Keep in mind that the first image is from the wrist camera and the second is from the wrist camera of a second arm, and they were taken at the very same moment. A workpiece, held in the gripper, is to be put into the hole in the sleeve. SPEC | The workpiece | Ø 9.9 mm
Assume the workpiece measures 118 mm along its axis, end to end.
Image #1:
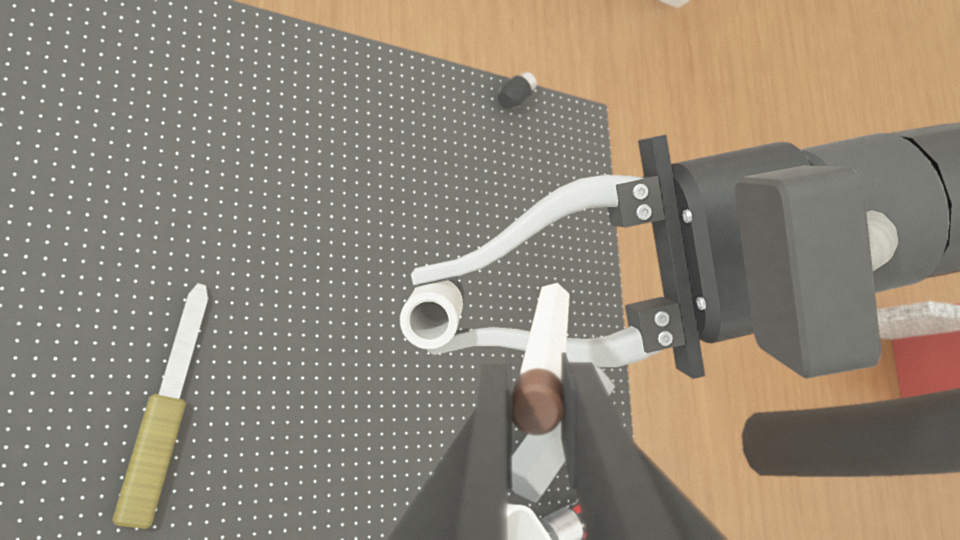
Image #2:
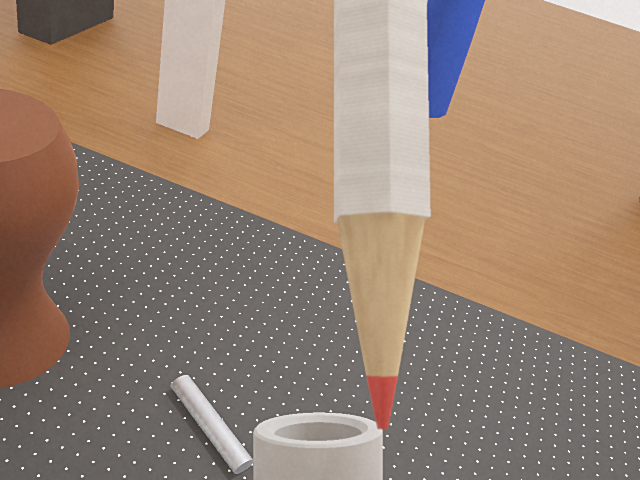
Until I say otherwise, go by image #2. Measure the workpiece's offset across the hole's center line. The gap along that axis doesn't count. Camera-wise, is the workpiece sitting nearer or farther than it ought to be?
nearer
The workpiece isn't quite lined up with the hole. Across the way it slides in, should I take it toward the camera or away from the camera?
away
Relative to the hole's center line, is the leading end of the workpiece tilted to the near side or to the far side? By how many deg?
5.8° to the near side
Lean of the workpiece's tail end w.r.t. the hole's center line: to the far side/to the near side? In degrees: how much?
5.8° to the far side
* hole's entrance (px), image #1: x=428, y=321
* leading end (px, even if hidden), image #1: x=555, y=286
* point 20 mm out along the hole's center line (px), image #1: x=422, y=334
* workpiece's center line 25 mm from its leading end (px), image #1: x=553, y=301
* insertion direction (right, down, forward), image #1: [0.03, -0.16, 0.99]
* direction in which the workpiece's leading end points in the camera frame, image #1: [0.13, -0.17, 0.98]
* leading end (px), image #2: x=382, y=428
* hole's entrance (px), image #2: x=318, y=427
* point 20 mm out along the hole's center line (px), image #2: x=317, y=304
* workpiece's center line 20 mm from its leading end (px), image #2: x=380, y=217
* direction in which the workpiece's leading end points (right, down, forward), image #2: [0.00, 0.99, -0.13]
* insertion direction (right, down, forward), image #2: [0.00, 1.00, -0.03]
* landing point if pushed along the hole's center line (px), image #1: x=553, y=280
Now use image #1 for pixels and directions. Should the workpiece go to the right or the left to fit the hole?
It should go to the left.
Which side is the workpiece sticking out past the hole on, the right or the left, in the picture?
right
